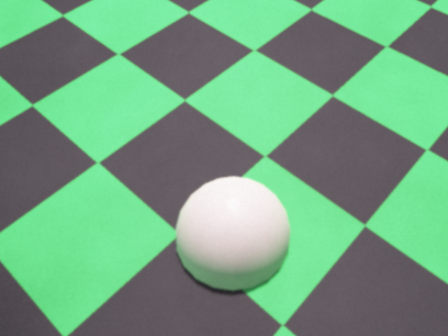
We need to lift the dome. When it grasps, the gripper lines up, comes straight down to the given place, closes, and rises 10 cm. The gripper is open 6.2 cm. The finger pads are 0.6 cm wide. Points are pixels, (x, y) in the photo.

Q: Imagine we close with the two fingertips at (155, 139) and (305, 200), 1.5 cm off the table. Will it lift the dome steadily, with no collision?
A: No
